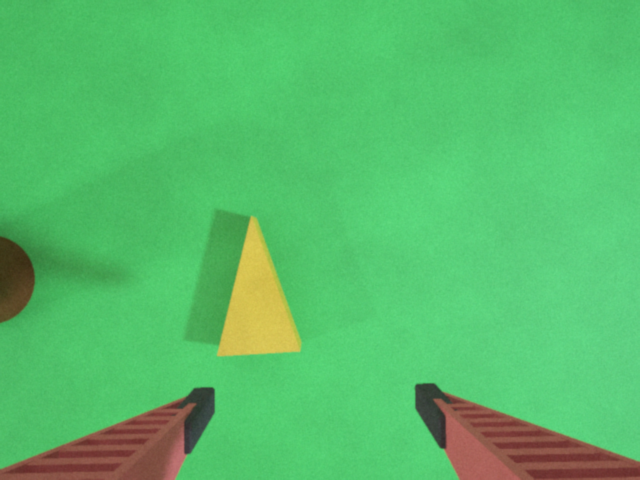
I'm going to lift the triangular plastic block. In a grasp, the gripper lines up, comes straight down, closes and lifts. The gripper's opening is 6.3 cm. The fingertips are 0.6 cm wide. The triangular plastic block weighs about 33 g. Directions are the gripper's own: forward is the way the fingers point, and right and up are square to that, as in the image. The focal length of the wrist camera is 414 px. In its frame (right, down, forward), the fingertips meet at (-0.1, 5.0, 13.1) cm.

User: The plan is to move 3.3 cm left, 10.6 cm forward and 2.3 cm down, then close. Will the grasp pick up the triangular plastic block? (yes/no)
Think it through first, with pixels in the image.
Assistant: Open fingertips: (201, 372) and (312, 370)
Their height above the table: 1.3 cm
Way in: clear.
Between the pads: nothing. They close 0.9 cm to the side of it.
Answer: no
